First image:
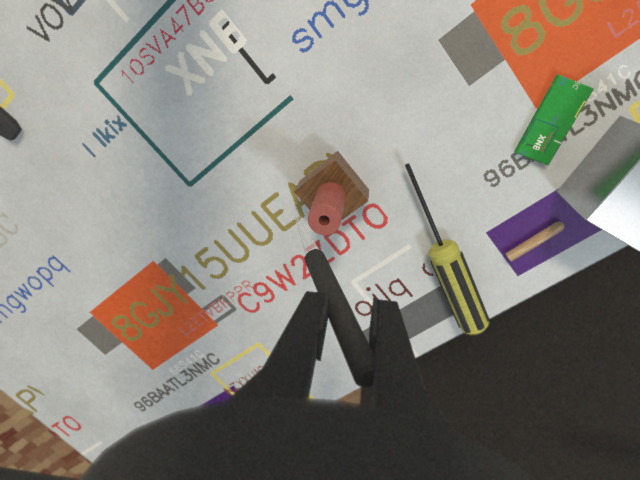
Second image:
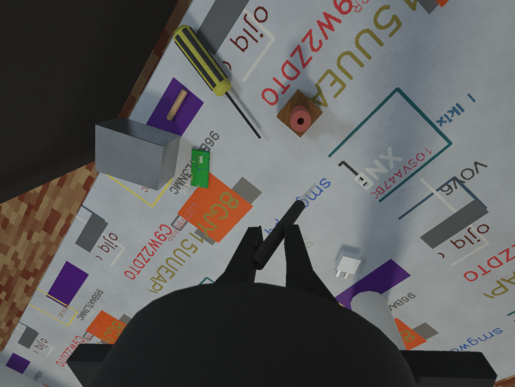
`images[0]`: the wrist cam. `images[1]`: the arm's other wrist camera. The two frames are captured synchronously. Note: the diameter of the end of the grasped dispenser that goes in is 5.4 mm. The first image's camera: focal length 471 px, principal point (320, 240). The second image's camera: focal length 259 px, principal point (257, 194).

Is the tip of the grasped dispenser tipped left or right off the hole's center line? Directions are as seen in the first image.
Left

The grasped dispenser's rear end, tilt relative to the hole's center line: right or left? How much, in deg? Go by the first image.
20° right

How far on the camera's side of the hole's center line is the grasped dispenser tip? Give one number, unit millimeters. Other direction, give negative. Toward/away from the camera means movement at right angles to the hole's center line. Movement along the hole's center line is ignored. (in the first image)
+29.0

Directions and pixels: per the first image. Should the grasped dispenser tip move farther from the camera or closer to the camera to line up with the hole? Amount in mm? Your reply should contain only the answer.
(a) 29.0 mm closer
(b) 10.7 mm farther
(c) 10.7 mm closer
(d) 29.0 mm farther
d

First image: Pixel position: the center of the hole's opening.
(324, 220)

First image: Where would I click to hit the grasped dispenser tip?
(295, 215)

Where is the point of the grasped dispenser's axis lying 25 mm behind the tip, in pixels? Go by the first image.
(308, 245)

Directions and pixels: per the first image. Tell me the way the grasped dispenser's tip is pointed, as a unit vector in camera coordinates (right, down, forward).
[-0.23, -0.45, 0.86]

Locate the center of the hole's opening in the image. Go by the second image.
(300, 121)

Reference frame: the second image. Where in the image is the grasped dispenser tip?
(315, 183)

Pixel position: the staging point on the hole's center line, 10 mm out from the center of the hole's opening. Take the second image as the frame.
(301, 123)

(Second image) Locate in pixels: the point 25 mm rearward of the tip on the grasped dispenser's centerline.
(304, 198)

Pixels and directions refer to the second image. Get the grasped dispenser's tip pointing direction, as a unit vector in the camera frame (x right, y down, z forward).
[0.45, -0.41, 0.79]

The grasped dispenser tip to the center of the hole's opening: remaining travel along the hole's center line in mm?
71.3 mm

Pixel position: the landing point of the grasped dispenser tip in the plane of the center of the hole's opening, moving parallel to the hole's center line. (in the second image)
(309, 154)

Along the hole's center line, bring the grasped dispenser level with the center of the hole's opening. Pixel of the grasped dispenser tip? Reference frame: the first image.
(317, 165)

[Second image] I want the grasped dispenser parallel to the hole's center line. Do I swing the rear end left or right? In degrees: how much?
20° right

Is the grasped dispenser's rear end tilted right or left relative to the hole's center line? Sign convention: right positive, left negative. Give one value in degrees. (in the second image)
-20
